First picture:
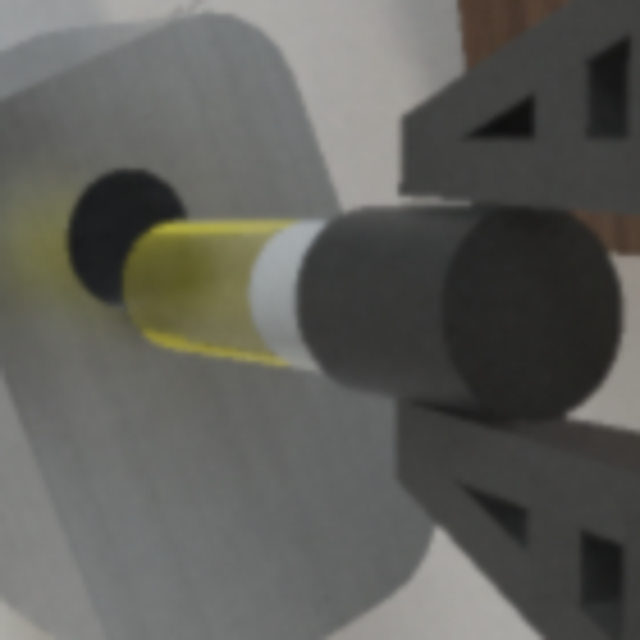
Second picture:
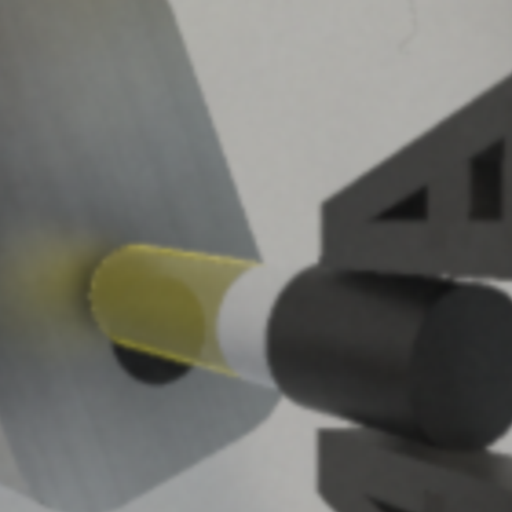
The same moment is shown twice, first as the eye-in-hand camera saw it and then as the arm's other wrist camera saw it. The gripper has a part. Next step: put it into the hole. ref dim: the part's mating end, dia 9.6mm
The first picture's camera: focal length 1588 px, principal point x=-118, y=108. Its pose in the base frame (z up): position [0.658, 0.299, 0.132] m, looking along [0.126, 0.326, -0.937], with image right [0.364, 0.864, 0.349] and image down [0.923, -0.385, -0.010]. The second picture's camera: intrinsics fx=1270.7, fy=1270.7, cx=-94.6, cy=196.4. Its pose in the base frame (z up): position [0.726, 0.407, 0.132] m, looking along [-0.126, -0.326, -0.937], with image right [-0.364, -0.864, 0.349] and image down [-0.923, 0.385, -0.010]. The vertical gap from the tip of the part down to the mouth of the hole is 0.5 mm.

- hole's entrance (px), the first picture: x=129, y=238
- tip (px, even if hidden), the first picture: x=174, y=285
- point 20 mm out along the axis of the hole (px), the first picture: x=283, y=258
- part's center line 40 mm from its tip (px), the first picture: x=529, y=310
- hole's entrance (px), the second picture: x=158, y=330
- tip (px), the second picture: x=128, y=293
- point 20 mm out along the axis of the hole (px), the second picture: x=289, y=352
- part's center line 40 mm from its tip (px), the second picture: x=468, y=367
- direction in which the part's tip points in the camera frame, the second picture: [-0.41, -0.05, 0.91]
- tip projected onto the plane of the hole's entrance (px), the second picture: x=126, y=293
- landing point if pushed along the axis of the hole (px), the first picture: x=170, y=284
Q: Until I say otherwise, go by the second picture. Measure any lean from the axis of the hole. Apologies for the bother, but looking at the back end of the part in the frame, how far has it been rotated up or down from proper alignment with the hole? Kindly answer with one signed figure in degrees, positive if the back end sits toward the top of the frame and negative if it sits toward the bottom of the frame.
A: -3°
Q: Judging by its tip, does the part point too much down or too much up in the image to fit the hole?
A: up
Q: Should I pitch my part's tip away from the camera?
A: Yes.
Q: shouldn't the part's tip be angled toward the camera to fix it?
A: no
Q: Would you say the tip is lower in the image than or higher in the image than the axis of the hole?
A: higher
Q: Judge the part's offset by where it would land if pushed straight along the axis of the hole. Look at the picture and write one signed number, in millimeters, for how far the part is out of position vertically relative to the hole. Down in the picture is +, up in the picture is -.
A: -3 mm
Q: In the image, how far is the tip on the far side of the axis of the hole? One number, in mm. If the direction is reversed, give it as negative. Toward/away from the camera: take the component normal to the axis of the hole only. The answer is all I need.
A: -4
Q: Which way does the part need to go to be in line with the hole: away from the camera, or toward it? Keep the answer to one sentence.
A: It needs to go away from the camera.
